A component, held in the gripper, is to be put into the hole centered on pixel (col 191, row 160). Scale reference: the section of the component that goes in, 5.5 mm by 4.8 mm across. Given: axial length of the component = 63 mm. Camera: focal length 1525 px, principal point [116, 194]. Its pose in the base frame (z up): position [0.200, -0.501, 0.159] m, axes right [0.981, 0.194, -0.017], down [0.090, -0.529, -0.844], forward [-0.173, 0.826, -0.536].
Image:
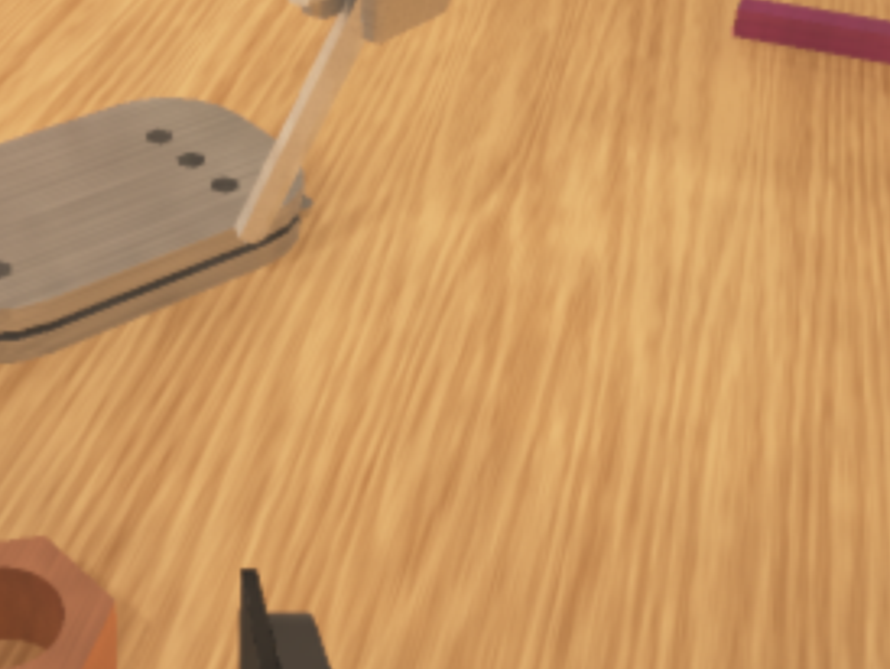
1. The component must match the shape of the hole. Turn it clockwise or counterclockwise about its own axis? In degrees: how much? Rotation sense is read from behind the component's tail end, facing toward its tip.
Hard to tell from this view: somewhere between 22° clockwise and 26° counterclockwise. A closer look or another angle would help.
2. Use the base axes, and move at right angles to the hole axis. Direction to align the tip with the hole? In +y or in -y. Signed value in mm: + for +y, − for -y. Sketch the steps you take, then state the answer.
Move right ≈ -10.6 mm, along [0.99, 0.13, 0.00]
Move away from the camera ≈ 25.8 mm, along [-0.13, 0.99, 0.00]
y: -10.6 × 0.13 + 25.8 × 0.99 = 24.2 mm
=> 24.2
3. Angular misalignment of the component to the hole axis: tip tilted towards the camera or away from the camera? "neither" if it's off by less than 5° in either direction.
Away
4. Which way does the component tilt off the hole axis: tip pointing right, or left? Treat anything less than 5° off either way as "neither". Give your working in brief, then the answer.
Tip at [248, 233]
30 mm back along its center line: [312, 106]
If it were straight, that would be at [253, 79]
The difference has a component of 58.4 px right
At about 6.26 px/mm, that's 58.4 / 6.26 = 9.3 mm
Its tail end leans asin(9.3 / 30) = 18° that way, so its tip points left
=> Left
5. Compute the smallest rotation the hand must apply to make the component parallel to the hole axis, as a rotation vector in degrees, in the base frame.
[-7, -19, 0]
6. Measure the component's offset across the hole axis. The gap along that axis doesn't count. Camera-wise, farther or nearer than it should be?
Nearer
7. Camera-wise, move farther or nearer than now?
Farther
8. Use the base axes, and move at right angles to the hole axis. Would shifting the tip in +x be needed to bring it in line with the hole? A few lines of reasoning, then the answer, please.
Move right ≈ -10.6 mm, along [0.99, 0.13, 0.00]
Move away from the camera ≈ 25.8 mm, along [-0.13, 0.99, 0.00]
x: -10.6 × 0.99 + 25.8 × -0.13 = -13.8 mm
=> No
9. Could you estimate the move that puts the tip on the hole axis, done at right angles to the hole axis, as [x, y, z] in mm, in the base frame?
[-13.7, 24.2, 0.0]
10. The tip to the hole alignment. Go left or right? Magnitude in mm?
Left, 10.6 mm
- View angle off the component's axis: 49°
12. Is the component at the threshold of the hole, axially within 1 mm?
Yes
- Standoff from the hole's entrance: 0.9 mm
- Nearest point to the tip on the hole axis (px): [191, 155]
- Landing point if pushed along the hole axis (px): [248, 238]
